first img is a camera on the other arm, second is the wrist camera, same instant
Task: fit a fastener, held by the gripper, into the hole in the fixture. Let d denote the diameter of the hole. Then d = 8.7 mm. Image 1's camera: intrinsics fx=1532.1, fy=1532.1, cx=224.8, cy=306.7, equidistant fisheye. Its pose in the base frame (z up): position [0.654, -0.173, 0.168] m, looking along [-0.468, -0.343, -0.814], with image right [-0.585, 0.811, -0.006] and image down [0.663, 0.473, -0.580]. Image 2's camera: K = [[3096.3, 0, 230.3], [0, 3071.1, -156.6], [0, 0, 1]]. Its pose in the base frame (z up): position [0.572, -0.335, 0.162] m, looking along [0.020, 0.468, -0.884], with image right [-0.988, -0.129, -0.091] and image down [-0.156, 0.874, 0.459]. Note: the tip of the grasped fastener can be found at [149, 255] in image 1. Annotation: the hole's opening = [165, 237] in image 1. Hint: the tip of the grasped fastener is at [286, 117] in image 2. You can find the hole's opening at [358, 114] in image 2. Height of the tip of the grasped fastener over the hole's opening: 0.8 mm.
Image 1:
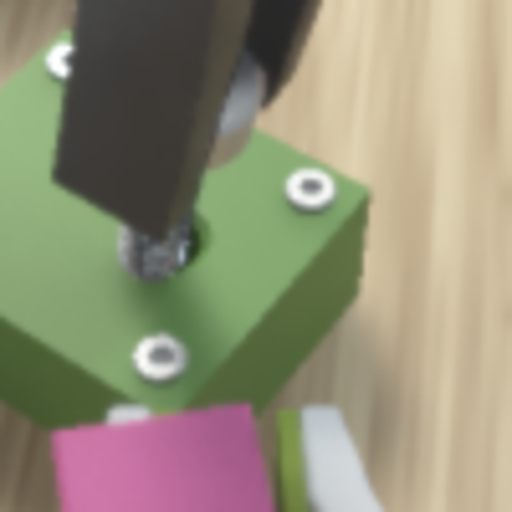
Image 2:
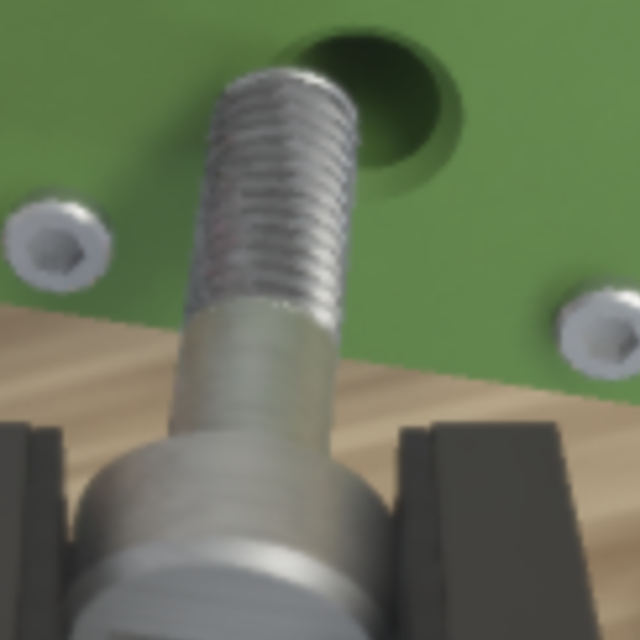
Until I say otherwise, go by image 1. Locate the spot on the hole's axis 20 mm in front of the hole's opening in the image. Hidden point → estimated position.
[159, 126]

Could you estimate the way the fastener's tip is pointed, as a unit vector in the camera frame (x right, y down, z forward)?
[-0.16, 0.49, 0.86]

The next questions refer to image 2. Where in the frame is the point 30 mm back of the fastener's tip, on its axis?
[233, 569]

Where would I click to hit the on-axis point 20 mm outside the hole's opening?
[335, 339]

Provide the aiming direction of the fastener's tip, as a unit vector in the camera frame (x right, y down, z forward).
[0.09, -0.62, 0.78]

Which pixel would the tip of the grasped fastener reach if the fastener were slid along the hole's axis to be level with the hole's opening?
[287, 109]

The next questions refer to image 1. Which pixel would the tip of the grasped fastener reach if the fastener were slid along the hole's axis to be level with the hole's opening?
[149, 259]

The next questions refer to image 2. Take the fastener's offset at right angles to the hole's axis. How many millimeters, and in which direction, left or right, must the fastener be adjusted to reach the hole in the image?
3.8 mm, right

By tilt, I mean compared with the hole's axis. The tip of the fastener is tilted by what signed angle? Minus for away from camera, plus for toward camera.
+11°

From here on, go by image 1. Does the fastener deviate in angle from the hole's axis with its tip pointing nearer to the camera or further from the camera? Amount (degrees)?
further, 6°
